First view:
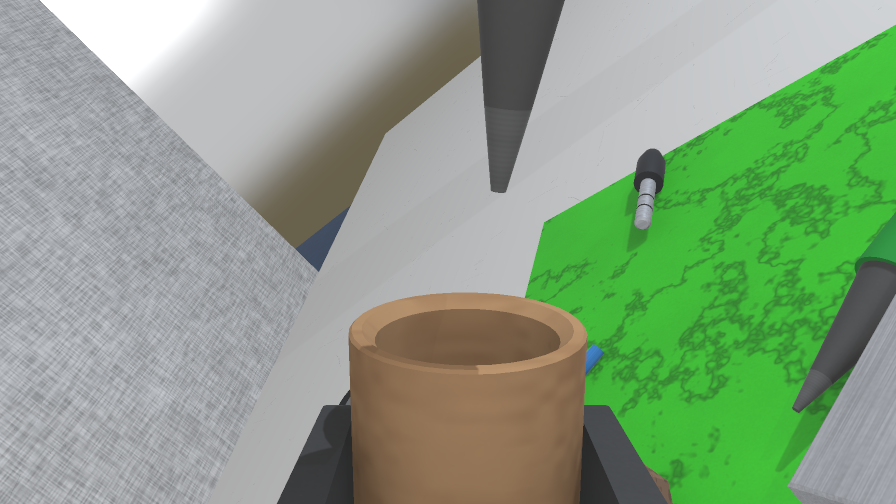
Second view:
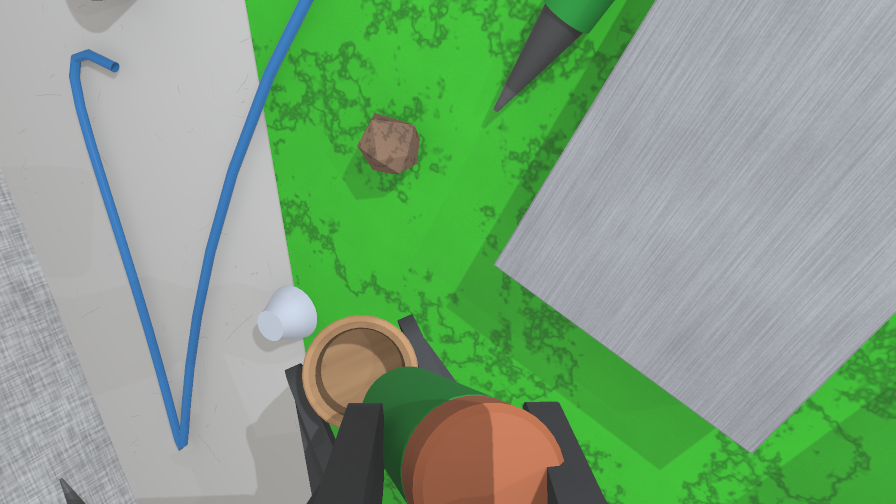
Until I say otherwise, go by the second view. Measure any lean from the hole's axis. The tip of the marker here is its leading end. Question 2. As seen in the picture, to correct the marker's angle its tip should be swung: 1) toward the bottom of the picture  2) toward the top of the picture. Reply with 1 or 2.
1
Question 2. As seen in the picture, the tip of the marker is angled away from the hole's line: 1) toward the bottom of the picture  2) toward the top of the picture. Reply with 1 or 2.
2
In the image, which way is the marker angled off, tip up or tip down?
Tip up
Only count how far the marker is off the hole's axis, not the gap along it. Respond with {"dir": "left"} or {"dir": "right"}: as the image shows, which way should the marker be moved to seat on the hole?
{"dir": "left"}
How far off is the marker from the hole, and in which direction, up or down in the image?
4.0 mm down
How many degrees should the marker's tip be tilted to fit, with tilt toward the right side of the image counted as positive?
7°
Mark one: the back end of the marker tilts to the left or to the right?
right
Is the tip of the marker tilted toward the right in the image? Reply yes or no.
no
